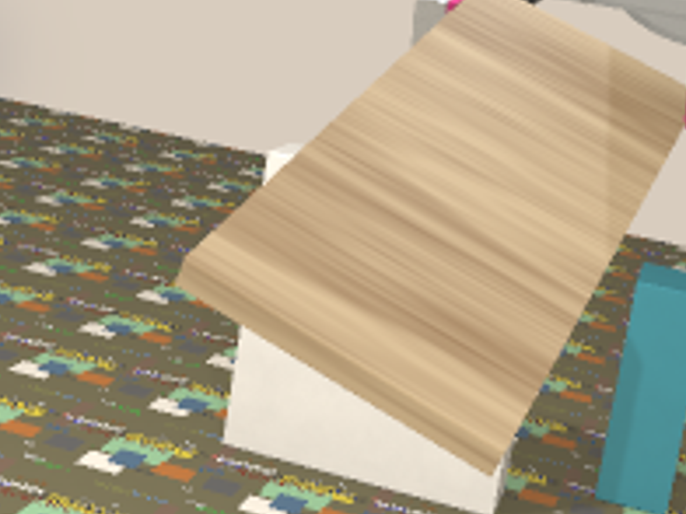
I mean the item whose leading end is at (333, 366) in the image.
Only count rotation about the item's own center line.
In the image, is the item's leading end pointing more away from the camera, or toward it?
Toward
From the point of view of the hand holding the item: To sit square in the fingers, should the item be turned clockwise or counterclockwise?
Clockwise
